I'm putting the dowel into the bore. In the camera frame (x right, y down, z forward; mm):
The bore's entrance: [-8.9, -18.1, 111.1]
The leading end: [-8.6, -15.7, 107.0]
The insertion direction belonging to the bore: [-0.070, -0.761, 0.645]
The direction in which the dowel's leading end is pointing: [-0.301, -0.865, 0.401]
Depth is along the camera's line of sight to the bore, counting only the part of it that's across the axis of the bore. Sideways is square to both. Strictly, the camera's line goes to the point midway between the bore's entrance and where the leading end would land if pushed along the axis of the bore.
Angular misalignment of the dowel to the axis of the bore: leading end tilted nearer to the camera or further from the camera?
nearer
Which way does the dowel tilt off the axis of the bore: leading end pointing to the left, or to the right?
left
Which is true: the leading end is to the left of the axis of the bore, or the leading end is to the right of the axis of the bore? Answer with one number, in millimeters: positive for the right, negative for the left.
-0.1
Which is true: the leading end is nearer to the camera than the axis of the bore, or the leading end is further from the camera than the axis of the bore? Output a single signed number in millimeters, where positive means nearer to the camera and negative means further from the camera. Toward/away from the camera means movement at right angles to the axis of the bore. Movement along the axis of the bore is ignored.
1.6
